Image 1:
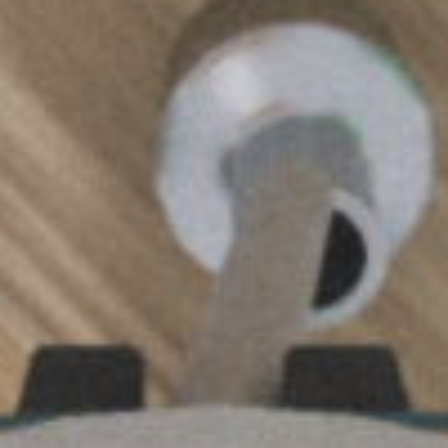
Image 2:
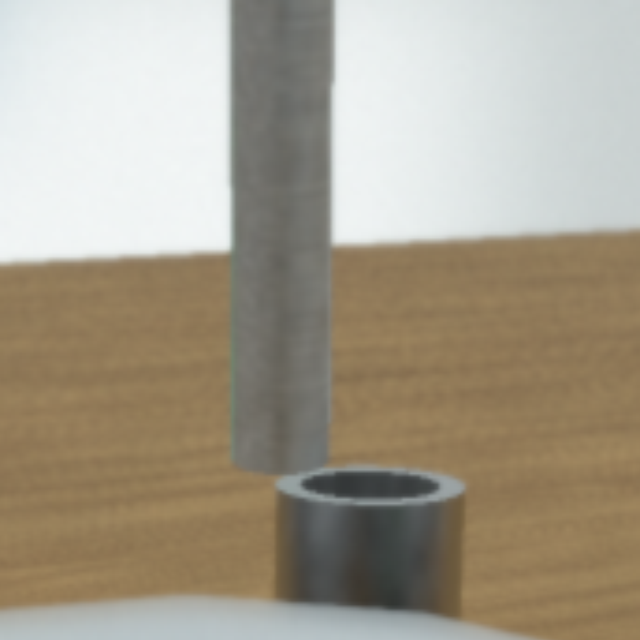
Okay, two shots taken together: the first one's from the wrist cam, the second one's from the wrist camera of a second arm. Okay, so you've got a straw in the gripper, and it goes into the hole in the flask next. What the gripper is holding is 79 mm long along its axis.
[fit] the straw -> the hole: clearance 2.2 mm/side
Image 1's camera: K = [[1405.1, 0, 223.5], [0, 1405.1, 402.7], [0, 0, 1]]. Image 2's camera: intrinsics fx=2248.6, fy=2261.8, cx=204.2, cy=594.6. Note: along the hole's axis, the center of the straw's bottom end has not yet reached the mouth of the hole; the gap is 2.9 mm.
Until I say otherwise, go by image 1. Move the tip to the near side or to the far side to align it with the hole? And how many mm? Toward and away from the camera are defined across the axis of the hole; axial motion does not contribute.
9.4 mm to the far side
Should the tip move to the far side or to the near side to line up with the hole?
Far side
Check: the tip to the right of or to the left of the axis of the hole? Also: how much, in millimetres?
1.0 mm left
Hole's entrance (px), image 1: [309, 258]
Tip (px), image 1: [292, 197]
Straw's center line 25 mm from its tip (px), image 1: [269, 273]
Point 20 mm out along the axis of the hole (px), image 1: [319, 322]
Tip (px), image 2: [280, 458]
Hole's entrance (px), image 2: [370, 485]
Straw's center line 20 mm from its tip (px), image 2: [281, 266]
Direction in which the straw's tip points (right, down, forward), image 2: [0.01, 0.92, 0.38]
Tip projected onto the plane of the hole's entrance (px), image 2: [280, 486]
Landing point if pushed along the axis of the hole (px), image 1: [291, 189]
